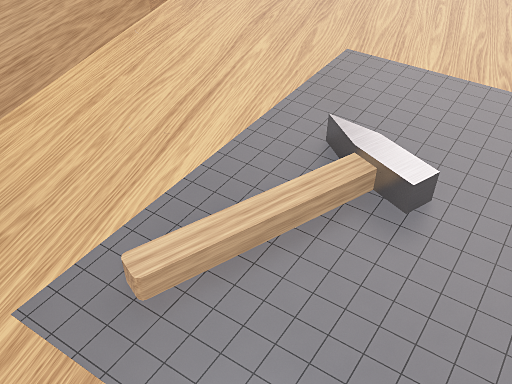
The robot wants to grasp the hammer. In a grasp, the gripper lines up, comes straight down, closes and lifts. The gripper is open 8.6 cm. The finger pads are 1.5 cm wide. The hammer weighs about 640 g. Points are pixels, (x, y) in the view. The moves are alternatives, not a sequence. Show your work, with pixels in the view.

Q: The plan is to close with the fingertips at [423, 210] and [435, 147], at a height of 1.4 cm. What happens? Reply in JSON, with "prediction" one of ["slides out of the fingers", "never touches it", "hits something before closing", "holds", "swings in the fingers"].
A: Way in: clear.
The fingers overlap it by 1.4 cm from their tips.
They meet a corner or a slope.
That's too steep for friction to hold.
Answer: {"prediction": "slides out of the fingers"}

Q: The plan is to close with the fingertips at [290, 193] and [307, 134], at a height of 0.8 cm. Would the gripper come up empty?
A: Way in: a finger hits the hammer at [299, 181].
Answer: Yes
